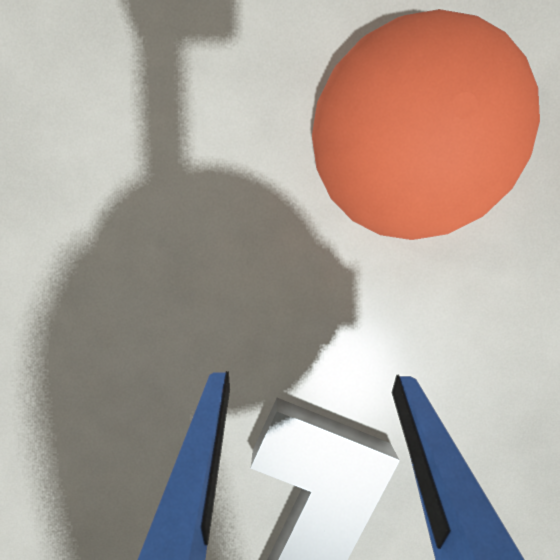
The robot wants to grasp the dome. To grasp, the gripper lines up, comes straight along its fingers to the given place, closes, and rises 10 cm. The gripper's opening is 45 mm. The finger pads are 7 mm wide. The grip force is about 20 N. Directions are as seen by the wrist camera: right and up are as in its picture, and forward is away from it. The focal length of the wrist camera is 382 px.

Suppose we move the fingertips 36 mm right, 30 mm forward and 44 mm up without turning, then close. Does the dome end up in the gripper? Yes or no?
No

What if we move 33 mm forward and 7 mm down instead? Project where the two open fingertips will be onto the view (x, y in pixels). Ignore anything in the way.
(241, 374) and (366, 376)

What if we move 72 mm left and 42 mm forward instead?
(56, 351) and (173, 353)

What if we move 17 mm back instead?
(219, 399) and (415, 403)

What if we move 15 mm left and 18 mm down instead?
(176, 444) and (340, 447)
